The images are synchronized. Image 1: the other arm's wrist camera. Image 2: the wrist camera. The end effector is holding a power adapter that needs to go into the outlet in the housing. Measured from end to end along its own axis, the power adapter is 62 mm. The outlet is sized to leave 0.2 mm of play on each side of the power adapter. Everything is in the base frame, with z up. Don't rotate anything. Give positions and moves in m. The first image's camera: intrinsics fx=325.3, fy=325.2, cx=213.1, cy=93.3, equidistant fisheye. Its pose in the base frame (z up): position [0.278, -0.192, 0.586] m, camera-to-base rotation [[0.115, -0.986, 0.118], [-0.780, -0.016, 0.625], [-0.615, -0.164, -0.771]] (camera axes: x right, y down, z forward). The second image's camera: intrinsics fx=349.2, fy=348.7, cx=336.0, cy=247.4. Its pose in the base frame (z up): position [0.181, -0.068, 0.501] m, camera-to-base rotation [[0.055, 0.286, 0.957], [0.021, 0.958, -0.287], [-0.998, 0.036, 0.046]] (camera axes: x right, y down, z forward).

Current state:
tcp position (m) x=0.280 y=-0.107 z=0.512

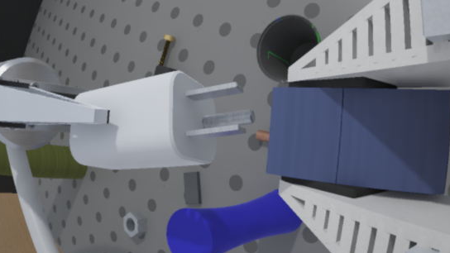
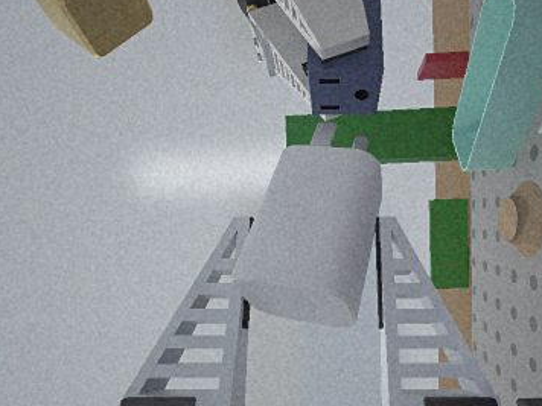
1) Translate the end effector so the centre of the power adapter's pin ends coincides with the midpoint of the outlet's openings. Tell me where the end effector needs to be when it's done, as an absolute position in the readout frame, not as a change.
x=0.275 y=-0.121 z=0.512
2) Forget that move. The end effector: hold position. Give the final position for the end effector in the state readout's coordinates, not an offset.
x=0.280 y=-0.107 z=0.512
